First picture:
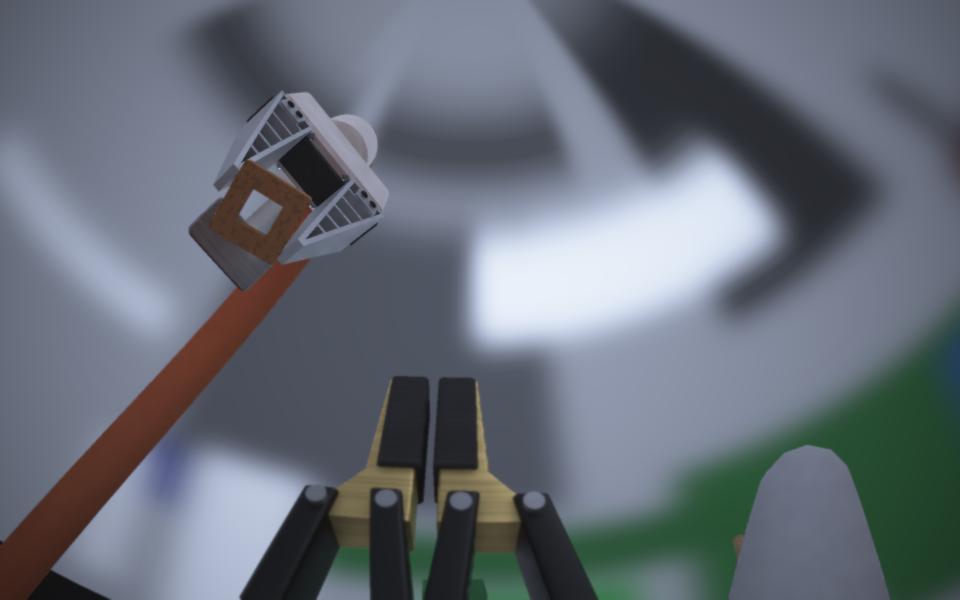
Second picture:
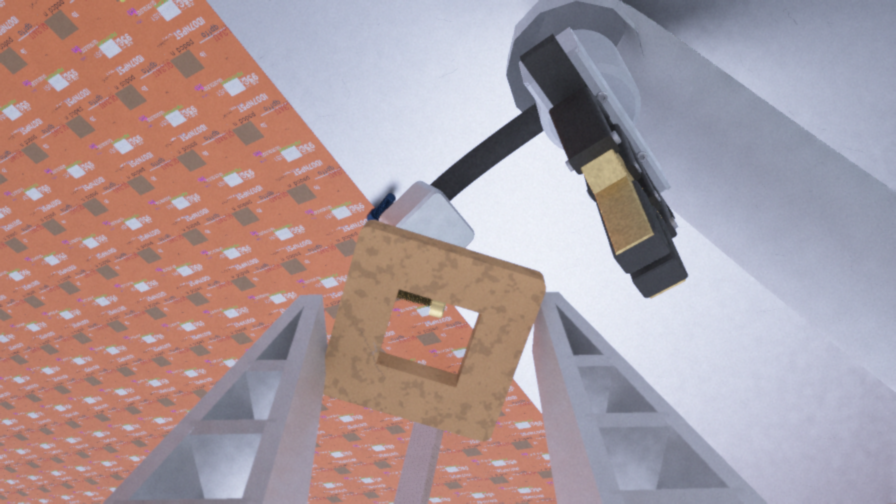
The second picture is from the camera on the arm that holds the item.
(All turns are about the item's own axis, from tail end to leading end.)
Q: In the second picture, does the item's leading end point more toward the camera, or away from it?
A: away
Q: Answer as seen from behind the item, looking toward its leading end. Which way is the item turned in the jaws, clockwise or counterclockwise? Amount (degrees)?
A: clockwise, 17 deg
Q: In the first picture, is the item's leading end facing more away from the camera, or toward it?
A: toward
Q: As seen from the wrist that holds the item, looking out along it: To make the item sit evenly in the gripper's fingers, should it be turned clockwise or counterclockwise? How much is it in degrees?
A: counterclockwise, 17 deg
